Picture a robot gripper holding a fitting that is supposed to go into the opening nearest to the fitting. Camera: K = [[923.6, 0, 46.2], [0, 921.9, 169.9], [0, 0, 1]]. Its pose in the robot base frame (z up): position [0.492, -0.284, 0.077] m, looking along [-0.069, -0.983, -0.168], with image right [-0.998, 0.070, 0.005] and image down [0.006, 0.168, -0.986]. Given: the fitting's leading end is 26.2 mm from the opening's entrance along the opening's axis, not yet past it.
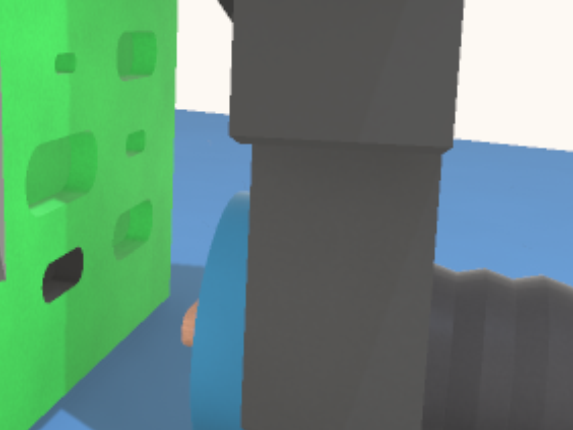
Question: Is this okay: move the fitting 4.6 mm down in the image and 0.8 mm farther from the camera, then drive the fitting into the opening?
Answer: Not yet. That move goes the wrong way. Move the fitting 4.6 mm up in the image and 0.8 mm farther from the camera. Then push it straight in.

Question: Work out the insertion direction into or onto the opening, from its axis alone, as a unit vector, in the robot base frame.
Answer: [0.88, -0.47, 0.00]

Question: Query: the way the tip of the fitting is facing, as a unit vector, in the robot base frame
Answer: [0.88, -0.47, 0.02]

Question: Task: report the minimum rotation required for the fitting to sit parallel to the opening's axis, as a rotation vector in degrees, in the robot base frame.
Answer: [0, 1, 0]

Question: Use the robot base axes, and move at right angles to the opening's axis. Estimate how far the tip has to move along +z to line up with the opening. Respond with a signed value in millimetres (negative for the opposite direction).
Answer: 4.1

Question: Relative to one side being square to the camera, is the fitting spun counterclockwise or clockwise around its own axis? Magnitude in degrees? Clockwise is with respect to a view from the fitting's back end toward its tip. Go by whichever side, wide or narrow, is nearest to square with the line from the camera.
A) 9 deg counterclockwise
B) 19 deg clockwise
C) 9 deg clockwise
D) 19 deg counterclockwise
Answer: D

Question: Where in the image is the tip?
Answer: [195, 316]

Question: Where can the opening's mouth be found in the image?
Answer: [63, 274]

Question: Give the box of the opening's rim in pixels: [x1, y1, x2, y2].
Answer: [42, 246, 83, 303]

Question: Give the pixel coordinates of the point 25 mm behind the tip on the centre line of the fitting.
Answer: [342, 339]

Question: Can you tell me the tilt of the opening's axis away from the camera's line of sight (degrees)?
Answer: 68

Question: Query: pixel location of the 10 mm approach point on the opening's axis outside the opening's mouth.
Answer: [113, 280]

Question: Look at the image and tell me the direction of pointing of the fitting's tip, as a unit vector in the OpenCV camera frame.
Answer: [-0.91, -0.09, 0.40]

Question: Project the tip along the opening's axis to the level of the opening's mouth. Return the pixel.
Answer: [59, 297]

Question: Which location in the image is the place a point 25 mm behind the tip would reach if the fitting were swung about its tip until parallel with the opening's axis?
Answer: [342, 337]

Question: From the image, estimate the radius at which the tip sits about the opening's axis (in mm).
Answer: 4.6
